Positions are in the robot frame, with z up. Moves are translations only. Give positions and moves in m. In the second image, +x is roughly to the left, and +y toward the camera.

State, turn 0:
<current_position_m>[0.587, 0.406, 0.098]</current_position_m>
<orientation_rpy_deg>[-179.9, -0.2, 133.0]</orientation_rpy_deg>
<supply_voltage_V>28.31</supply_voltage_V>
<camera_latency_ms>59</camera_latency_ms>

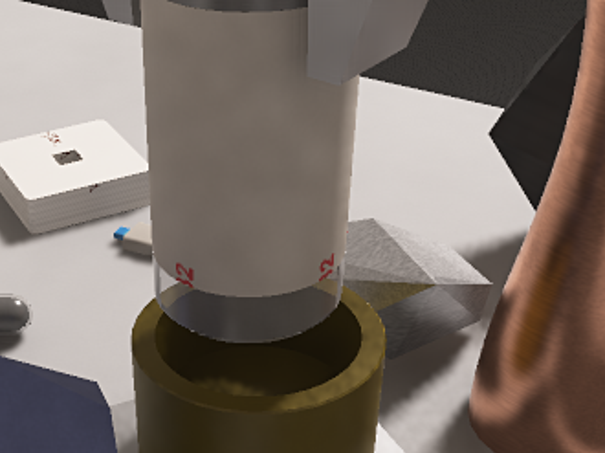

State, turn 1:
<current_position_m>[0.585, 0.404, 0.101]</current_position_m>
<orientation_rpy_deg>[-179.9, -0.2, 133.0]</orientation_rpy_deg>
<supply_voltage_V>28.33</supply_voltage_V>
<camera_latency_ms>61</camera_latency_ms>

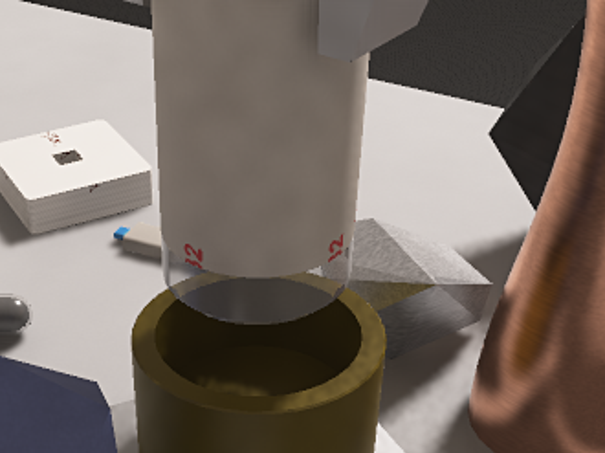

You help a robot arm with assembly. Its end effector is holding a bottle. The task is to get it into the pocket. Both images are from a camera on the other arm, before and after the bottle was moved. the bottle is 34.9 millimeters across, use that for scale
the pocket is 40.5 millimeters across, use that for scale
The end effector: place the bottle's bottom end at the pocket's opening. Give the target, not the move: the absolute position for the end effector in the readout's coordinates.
[0.584, 0.403, 0.088]
